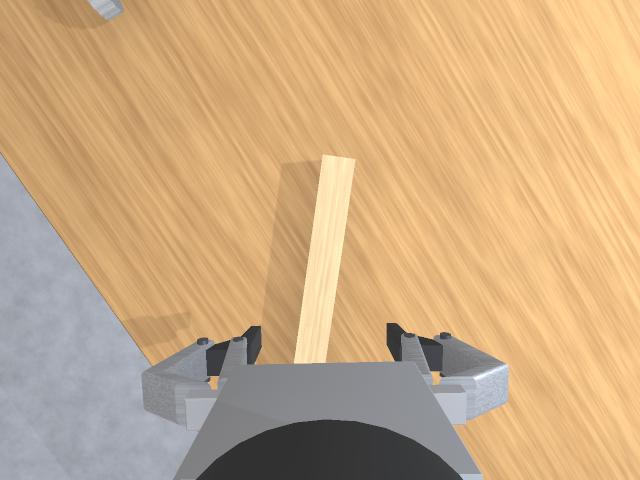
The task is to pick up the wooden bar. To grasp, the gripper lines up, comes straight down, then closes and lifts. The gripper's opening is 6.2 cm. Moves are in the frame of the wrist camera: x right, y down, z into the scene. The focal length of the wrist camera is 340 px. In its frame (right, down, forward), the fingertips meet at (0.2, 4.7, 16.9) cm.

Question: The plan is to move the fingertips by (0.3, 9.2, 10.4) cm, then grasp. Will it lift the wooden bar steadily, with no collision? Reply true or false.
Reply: false

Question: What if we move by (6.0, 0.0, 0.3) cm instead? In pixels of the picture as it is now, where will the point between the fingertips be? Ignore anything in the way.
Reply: (443, 333)

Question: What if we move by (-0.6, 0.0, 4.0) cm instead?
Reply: (314, 316)

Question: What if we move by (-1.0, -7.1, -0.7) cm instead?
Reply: (302, 189)

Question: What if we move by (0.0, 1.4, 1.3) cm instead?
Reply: (323, 354)
